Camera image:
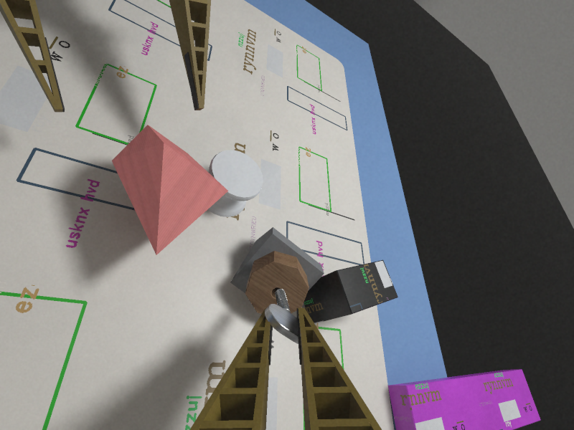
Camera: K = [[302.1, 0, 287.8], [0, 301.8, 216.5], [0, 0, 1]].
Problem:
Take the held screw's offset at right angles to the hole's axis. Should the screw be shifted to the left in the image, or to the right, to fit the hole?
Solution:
It should be shifted to the left.
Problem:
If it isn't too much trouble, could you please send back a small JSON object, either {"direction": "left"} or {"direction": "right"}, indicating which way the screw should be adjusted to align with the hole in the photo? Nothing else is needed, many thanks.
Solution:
{"direction": "left"}
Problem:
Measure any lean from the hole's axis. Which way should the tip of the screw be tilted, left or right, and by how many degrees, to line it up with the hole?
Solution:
Right, 6.3 degrees
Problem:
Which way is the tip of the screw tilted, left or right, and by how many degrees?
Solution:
Left, 6.3 degrees
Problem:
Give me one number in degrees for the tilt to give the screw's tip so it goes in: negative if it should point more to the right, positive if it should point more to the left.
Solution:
-6.3°
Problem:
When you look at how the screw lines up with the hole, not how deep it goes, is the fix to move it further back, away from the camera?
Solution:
Yes
